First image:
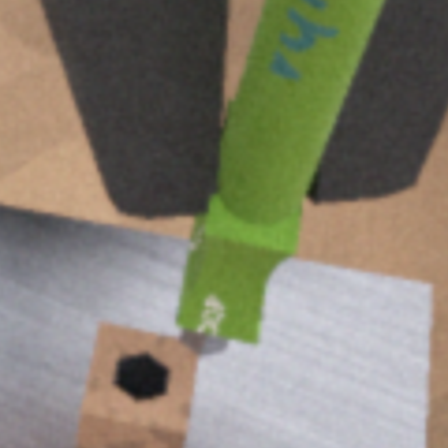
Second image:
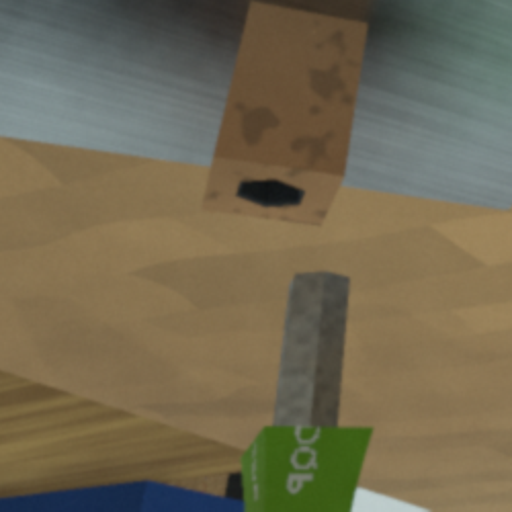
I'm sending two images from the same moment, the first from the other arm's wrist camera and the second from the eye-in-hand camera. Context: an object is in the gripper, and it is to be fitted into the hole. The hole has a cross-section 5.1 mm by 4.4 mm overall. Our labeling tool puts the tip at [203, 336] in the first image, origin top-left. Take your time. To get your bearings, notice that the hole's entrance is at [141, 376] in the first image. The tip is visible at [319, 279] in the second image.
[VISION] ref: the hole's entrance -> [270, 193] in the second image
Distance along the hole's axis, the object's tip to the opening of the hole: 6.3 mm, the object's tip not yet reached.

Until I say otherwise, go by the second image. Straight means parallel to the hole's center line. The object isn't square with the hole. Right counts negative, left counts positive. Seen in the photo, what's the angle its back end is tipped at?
-3°

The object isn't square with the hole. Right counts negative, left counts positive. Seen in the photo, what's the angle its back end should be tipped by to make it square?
3°

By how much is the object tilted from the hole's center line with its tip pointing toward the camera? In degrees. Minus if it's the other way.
3
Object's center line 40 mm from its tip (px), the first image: [314, 24]
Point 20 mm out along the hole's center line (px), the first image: [166, 240]
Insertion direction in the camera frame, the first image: [0.04, 0.67, 0.74]
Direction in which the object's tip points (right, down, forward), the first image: [0.00, 0.62, 0.78]
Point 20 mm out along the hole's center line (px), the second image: [210, 492]
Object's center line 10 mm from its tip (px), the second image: [304, 432]
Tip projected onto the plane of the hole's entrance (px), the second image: [332, 196]
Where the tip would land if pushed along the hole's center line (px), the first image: [194, 376]
